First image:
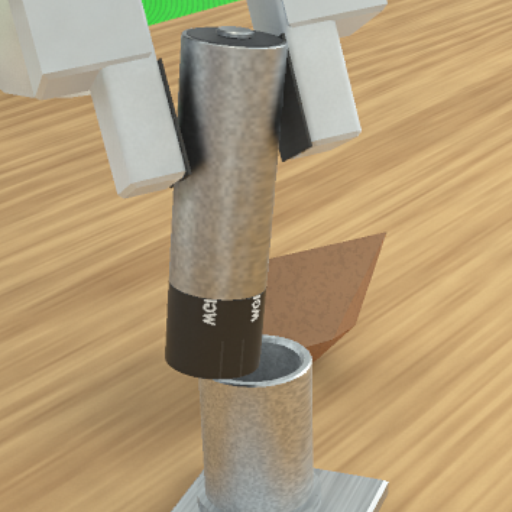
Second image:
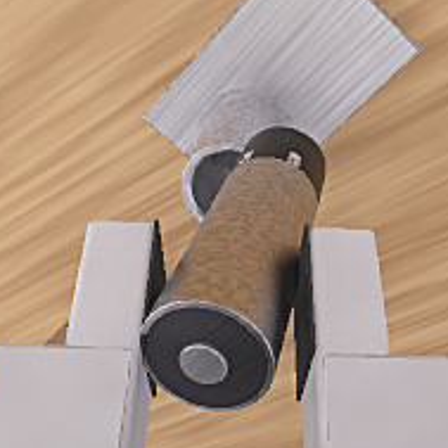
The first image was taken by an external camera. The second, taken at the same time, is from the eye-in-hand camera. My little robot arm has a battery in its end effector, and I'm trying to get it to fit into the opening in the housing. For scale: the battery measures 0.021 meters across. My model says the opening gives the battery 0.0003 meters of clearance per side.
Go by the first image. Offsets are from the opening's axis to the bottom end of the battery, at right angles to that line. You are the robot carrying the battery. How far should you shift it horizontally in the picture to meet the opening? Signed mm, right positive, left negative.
+10 mm
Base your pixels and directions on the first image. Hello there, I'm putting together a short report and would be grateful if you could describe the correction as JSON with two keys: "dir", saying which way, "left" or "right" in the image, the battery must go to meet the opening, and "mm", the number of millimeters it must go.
{"dir": "right", "mm": 10}
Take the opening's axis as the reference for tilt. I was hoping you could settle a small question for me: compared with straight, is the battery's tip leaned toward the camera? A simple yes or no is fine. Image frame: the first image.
Yes
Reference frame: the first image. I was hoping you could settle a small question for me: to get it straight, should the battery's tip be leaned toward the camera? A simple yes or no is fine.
No
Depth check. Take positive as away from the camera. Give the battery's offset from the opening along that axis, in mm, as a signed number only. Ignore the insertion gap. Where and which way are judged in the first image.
-14
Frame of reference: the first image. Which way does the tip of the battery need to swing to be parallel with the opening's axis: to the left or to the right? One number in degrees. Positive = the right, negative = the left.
6
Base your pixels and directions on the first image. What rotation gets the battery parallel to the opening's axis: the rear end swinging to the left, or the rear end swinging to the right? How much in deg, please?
6 degrees left
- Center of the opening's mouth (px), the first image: (254, 358)
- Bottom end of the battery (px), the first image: (212, 360)
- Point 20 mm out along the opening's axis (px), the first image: (252, 279)
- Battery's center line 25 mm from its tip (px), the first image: (219, 253)
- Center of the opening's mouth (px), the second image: (230, 190)
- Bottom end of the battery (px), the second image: (283, 167)
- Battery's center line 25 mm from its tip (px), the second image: (263, 215)
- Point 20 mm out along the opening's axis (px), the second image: (220, 227)
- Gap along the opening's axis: 7 mm
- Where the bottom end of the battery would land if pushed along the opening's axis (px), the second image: (284, 155)
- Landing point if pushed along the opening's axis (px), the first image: (213, 389)
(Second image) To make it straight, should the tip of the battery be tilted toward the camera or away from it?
The tip should be tilted 2° away from the camera.
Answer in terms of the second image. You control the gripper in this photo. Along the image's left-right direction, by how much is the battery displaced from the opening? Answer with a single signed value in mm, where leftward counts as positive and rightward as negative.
-12 mm
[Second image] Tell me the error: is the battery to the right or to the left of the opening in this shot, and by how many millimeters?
To the right, 12 millimeters
